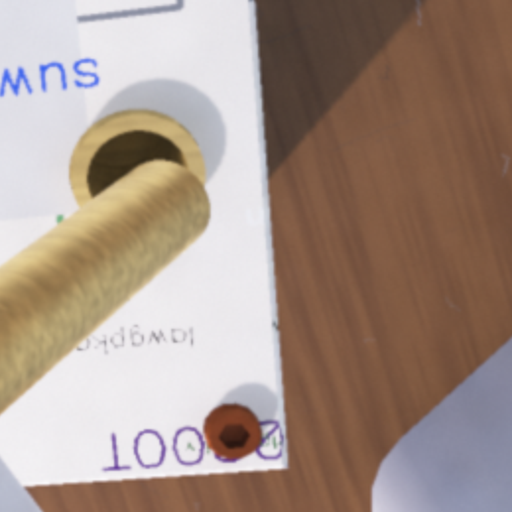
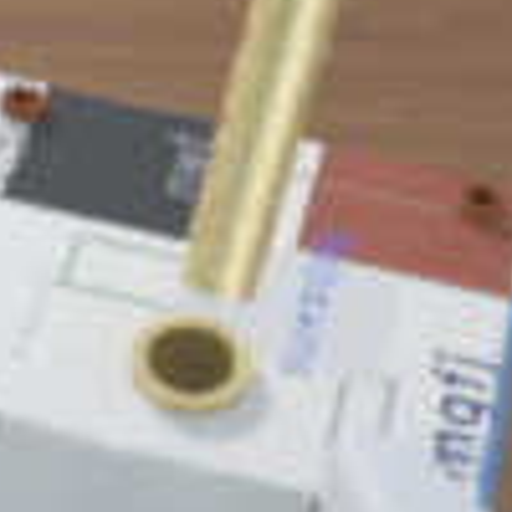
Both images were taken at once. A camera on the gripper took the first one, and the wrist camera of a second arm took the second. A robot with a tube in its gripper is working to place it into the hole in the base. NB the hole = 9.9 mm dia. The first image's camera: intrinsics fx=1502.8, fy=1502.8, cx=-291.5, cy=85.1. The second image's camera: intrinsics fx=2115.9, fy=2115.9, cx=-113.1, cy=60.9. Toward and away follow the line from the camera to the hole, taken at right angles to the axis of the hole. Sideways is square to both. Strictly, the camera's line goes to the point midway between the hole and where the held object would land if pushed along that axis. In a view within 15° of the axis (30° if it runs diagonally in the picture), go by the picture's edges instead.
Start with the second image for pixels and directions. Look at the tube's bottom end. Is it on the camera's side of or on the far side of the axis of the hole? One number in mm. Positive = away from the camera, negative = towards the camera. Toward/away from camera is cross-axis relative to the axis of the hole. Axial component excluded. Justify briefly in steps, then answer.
The second image: tip at (218, 284), hole at (191, 358)
The first image: tip at (165, 204), hole at (137, 177)
Let g be the gap along the axis, d the offset away from the second image's camera, and s the offset to the right in the second image
s ≈ 1.9 mm
In the second image it looks 7.9 mm out along the axis: 0.65 g + 0.76 d = 7.9
In the first image it looks 1.4 mm across the axis (right is positive): -0.99 d + 0.11 s = 1.4
Solving: g = 13.6 mm, d = -1.2 mm
Final answer: -1.2

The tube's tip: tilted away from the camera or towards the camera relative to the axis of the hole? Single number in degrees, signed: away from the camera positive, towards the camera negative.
-27

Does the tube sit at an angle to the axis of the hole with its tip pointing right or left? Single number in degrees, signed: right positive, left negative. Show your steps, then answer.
Tip at (218, 284)
30 mm back along its center line: (293, 12)
If it were straight, that would be at (244, 70)
The difference has a component of 43.4 px right
At about 10.48 px/mm, that's 43.4 / 10.48 = 4.1 mm
Its back end leans asin(4.1 / 30) = 8° that way, so its tip points left
Final answer: -8
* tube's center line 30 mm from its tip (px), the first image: (22, 319)
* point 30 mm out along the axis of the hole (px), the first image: (185, 300)
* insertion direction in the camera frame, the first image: [0.14, -0.27, 0.95]
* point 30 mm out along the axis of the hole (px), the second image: (213, 162)
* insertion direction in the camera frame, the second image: [0.02, 0.74, 0.67]
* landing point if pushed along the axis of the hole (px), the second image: (207, 369)
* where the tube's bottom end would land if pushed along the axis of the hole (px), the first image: (145, 157)

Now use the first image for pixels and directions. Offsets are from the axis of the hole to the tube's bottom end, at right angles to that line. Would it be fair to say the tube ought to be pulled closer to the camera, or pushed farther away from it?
pushed
